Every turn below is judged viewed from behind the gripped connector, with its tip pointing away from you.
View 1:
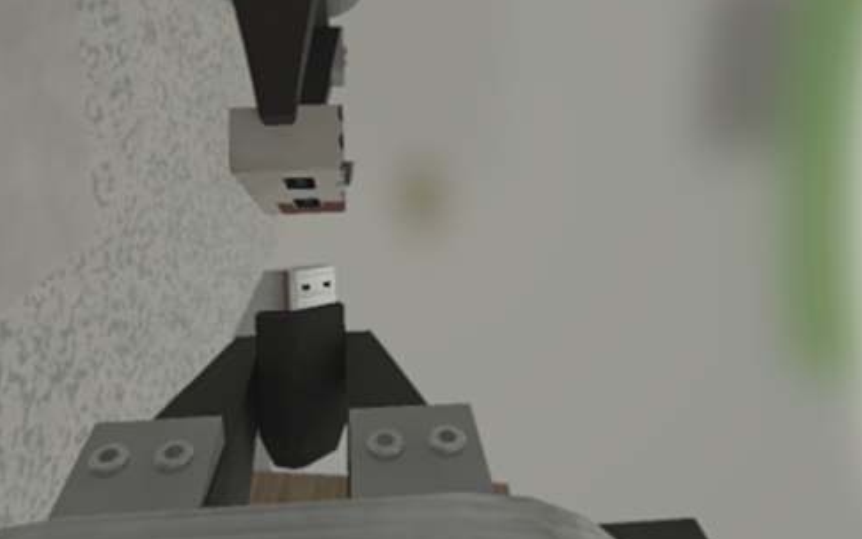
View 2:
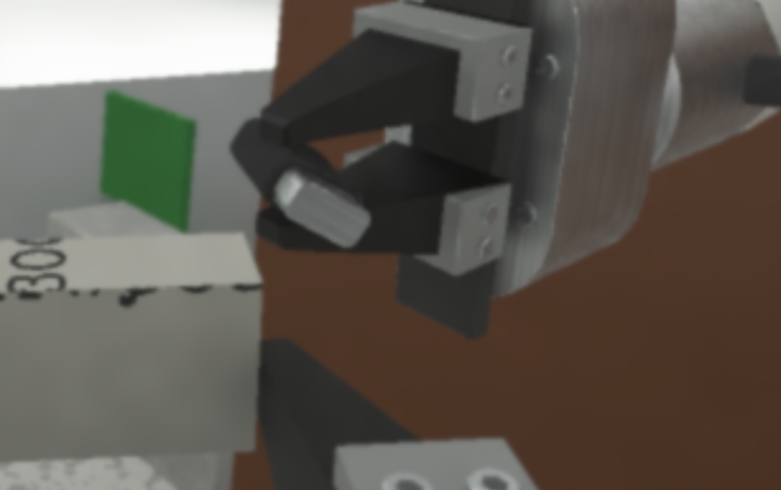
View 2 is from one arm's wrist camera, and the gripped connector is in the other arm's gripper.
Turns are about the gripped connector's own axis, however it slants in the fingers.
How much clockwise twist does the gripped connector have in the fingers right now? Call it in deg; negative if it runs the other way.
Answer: -32
